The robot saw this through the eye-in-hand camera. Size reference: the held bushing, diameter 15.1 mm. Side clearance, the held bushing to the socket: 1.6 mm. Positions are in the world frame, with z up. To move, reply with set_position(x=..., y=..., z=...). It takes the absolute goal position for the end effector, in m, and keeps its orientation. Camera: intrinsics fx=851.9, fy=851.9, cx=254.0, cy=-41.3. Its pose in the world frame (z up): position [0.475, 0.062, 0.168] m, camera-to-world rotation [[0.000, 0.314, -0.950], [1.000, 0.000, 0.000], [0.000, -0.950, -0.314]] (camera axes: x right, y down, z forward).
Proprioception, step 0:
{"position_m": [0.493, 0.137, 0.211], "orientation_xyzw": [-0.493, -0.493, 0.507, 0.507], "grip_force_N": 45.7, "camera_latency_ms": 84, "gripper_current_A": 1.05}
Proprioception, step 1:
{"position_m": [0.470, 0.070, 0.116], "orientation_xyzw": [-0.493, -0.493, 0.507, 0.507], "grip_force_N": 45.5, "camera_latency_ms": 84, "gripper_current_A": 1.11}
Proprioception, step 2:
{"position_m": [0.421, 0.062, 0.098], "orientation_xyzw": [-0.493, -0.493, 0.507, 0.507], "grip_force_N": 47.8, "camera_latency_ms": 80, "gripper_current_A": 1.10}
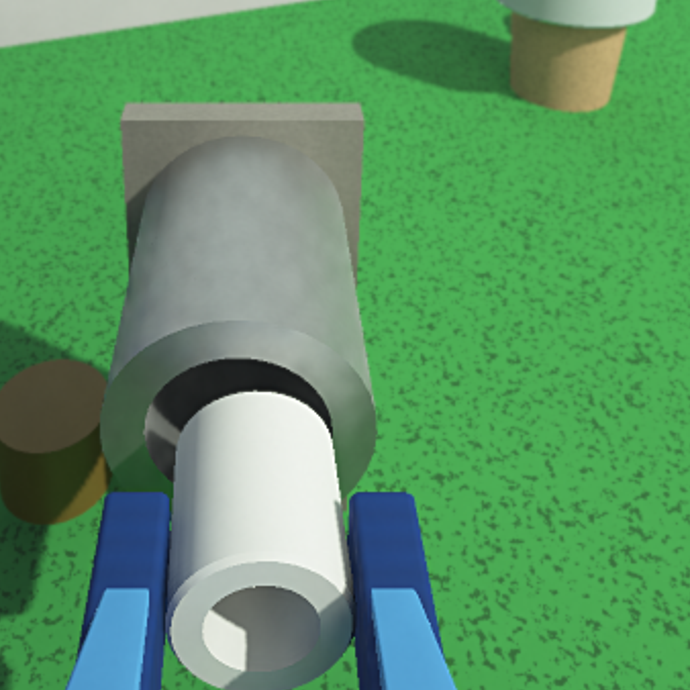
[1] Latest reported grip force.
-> 47.8 N
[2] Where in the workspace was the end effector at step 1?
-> [0.470, 0.070, 0.116]
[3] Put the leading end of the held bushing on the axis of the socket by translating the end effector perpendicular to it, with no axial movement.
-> set_position(x=0.421, y=0.060, z=0.099)
